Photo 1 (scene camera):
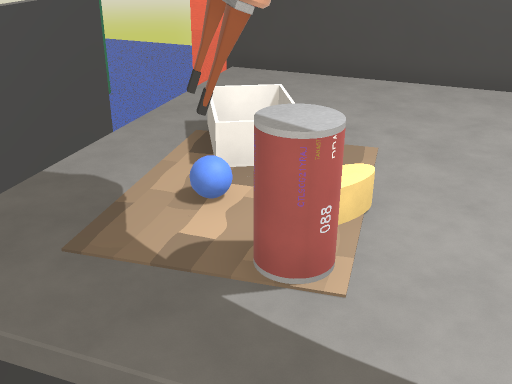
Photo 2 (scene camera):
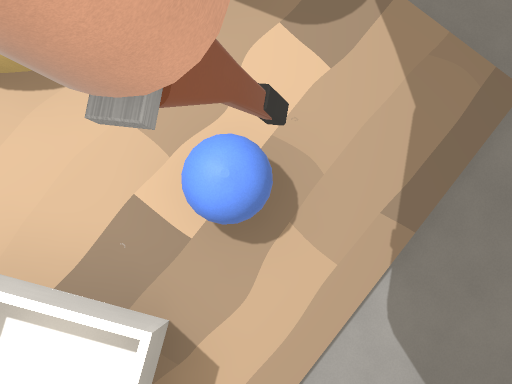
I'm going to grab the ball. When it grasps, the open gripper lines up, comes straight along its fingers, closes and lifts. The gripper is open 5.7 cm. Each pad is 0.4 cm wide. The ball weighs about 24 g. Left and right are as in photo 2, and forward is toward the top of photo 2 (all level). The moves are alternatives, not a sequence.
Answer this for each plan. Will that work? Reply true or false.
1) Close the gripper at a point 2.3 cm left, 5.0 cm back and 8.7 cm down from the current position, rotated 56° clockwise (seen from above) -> true
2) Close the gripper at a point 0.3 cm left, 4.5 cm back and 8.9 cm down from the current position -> false
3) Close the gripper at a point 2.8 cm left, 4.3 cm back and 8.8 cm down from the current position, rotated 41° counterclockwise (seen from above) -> true
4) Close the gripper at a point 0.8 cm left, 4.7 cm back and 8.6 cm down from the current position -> false
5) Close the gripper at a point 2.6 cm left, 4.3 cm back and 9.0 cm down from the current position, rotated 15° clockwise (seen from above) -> true
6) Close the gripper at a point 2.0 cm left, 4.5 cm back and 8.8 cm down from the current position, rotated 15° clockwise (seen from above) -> true
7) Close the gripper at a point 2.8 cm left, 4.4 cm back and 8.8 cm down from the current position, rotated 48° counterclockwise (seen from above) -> true
